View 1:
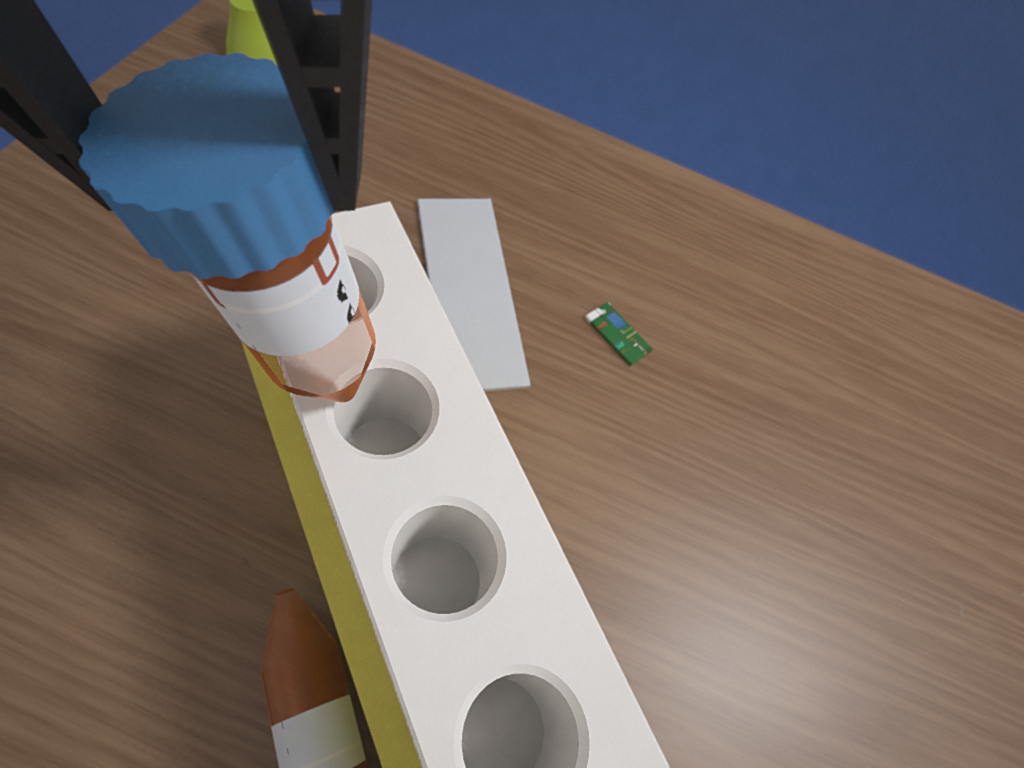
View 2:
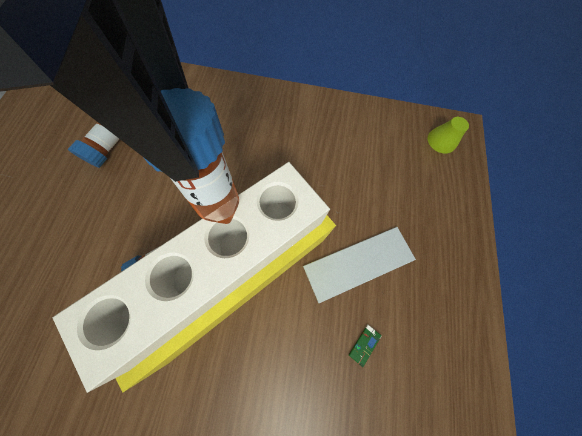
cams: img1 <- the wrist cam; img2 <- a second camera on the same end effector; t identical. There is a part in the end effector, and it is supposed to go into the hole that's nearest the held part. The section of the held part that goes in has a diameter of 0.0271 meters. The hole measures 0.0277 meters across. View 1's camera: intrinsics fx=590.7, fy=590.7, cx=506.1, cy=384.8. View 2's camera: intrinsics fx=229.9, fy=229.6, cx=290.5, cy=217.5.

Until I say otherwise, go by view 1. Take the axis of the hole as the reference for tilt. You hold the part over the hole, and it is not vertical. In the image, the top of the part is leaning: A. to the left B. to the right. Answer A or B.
A

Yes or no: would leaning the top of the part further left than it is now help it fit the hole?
no

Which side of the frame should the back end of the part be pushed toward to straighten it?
Right

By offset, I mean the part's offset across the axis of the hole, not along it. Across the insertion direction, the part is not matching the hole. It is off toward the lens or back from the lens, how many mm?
Back from the lens, 4 mm.

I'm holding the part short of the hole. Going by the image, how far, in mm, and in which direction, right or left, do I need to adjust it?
10 mm, right

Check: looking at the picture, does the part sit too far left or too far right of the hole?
Too far left

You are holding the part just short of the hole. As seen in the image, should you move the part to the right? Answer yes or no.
Yes
